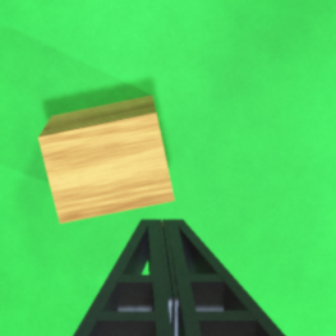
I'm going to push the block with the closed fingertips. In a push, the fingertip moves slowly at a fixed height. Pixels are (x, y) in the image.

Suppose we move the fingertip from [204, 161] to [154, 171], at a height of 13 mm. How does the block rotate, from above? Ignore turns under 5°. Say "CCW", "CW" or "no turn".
CW
